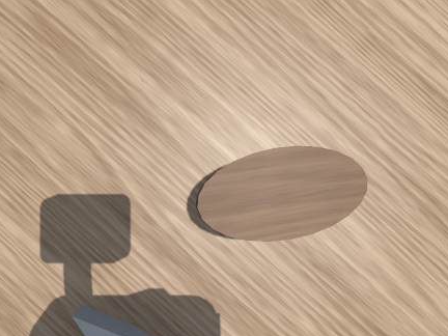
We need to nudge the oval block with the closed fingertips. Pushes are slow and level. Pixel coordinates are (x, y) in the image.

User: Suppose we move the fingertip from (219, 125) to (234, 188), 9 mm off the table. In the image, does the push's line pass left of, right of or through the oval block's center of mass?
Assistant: Left of it

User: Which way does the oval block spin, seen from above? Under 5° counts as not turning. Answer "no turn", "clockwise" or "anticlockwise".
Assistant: anticlockwise
